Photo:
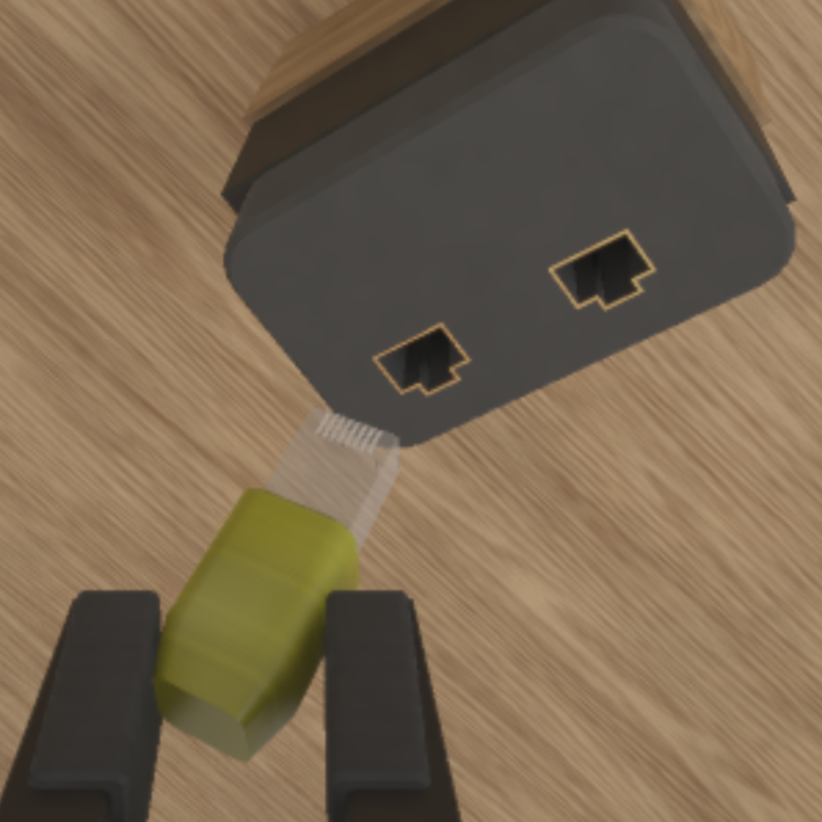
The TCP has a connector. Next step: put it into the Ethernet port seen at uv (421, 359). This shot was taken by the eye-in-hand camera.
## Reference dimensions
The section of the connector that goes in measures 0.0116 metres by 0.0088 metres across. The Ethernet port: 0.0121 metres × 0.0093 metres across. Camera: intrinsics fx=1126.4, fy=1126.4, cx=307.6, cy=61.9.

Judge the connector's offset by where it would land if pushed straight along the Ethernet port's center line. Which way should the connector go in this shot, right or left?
It should go right.
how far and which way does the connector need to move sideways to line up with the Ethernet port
7 mm right
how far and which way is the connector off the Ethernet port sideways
7 mm left
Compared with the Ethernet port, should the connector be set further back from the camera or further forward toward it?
Further back
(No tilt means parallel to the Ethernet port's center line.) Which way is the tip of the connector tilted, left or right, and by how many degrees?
Right, 17.2 degrees
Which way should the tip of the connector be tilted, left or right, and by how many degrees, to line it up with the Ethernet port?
Left, 17.2 degrees
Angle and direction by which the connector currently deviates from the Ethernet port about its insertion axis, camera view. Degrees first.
36.0° clockwise
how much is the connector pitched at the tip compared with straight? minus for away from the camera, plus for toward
+13.8°
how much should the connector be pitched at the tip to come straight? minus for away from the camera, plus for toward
-13.8°
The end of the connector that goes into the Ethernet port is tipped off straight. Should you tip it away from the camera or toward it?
away
